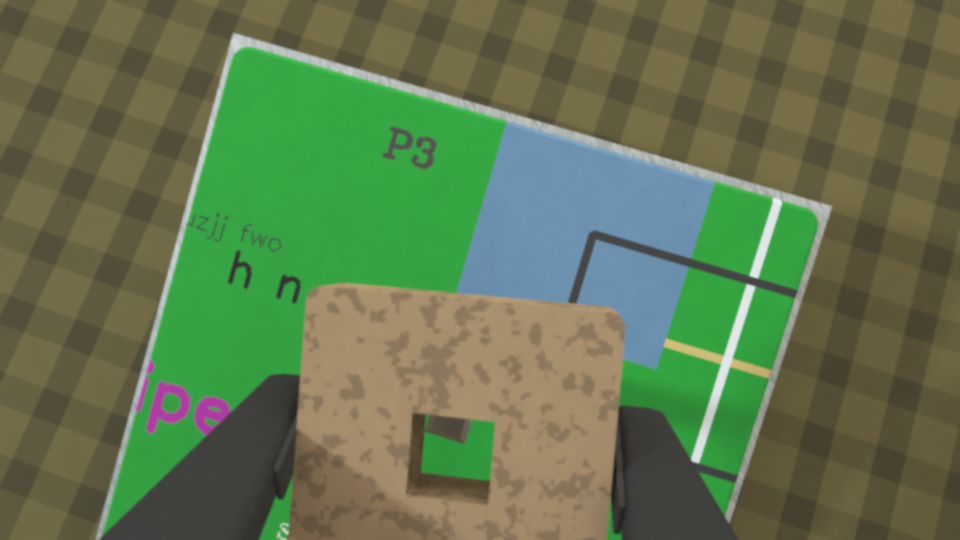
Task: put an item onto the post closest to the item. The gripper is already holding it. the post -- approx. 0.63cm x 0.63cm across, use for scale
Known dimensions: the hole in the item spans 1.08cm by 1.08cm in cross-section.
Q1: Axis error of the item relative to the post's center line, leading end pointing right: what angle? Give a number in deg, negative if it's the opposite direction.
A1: +3.2
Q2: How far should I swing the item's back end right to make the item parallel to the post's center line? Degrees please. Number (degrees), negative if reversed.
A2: +3.2
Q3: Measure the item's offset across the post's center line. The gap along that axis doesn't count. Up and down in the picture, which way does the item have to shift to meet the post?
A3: Up
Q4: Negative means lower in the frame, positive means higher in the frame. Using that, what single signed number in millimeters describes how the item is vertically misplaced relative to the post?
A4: -2.0 mm
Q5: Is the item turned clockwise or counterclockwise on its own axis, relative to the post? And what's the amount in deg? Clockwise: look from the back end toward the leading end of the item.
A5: 11.9° counterclockwise
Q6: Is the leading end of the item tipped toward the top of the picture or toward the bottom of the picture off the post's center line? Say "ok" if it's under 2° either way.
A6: ok
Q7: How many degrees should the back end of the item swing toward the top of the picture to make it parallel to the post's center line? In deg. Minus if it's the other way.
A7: -1.1
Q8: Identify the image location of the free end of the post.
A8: [449, 419]
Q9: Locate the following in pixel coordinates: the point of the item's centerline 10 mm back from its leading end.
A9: [450, 458]
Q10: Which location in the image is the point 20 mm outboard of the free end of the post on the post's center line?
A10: [433, 458]
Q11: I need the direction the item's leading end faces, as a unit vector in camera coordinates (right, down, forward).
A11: [0.12, -0.02, 0.99]
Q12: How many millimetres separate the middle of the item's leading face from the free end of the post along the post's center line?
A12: Unclear from nearly end-on: roughly 0 to 7 mm. A side view would settle it.
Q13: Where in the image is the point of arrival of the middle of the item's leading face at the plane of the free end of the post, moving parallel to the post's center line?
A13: [463, 433]
